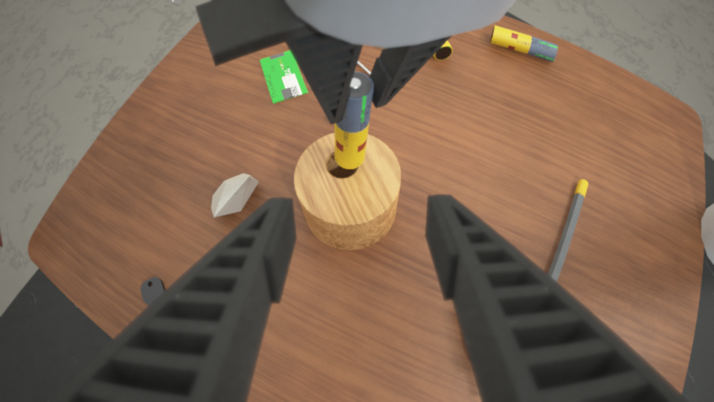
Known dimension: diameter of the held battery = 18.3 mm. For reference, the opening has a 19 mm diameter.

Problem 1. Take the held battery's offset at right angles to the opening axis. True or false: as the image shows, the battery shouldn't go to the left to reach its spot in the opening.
False
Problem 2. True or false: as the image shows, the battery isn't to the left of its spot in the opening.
True
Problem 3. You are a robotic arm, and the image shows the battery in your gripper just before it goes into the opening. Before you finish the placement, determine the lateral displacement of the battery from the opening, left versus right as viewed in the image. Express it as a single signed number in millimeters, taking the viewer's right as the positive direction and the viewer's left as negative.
+5.0 mm
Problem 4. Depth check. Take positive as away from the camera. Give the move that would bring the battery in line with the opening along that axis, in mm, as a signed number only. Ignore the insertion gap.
-2.4
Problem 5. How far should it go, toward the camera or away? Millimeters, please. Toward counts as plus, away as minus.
+2.4 mm
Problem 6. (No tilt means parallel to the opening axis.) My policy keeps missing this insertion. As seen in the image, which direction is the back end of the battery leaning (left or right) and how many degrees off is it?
Right, 4 degrees
